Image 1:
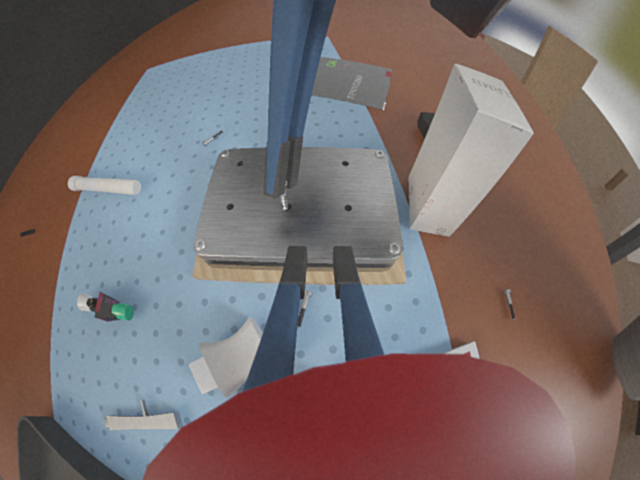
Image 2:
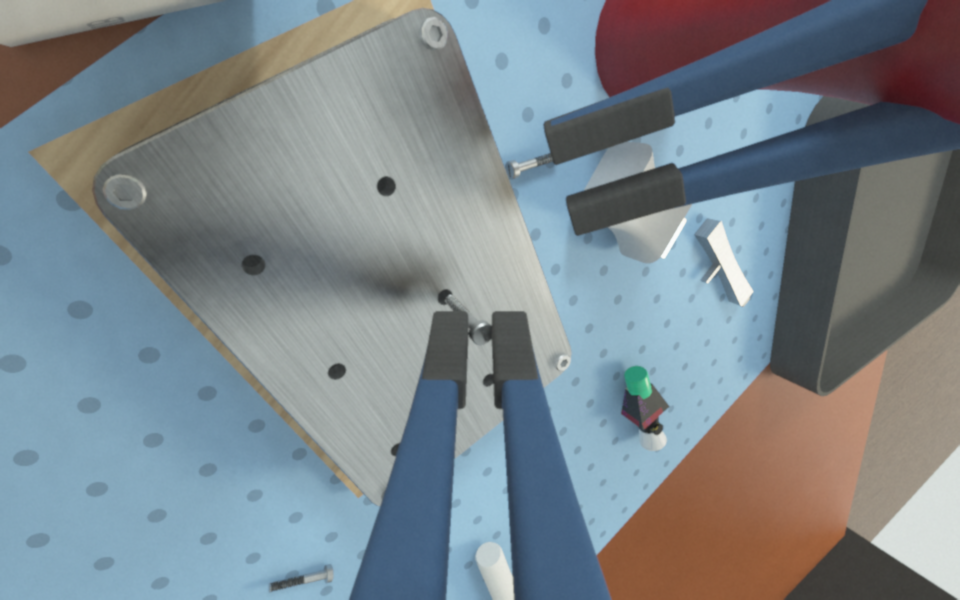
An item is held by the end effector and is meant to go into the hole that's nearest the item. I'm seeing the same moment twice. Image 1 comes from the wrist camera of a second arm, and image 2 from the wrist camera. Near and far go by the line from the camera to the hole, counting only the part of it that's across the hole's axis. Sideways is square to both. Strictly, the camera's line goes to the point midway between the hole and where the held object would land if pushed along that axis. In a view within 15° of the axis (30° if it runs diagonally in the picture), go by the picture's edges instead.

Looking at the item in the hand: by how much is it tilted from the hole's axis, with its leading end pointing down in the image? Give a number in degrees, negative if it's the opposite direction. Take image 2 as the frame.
-5
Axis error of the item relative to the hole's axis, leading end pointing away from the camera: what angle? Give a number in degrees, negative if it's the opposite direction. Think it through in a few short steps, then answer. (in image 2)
If it were straight, the item would be seen about 34° from end-on
It's seen about 33° from end-on
Its rear end leans 34 - 33 = 1° towards the camera, so its leading end points away from the camera
Final answer: 1
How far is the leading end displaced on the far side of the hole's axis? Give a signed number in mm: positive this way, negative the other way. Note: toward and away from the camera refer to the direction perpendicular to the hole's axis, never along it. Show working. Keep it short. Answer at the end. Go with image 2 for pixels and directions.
Image 2: leading end at (450, 299), hole at (445, 297)
Image 1: leading end at (285, 207), hole at (287, 206)
Let g be the gap along the axis, d the offset away from image 2's camera, and s the offset downward in image 2
s ≈ -0.3 mm
In image 2 it looks 1.5 mm out along the axis: 0.55 g + 0.84 d = 1.5
In image 1 it looks -0.2 mm out along the axis: 0.56 g - 0.13 d + 0.82 s = -0.2
Solving: g = 0.4 mm, d = 1.5 mm
Final answer: 1.5
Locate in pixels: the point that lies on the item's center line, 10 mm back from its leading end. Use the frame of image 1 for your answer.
(283, 195)
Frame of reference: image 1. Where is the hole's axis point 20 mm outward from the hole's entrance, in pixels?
(284, 183)
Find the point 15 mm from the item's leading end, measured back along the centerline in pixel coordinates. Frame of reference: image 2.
(474, 325)
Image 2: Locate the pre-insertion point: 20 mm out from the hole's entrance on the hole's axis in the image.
(482, 326)
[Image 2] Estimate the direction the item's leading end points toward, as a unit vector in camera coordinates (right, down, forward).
[-0.43, -0.40, 0.81]
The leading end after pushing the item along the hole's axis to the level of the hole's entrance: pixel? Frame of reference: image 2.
(449, 299)
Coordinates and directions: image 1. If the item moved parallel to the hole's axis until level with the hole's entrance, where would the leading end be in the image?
(285, 208)
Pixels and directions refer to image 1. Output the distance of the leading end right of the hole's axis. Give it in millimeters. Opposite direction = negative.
-1.4
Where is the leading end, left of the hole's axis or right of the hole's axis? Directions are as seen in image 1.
left
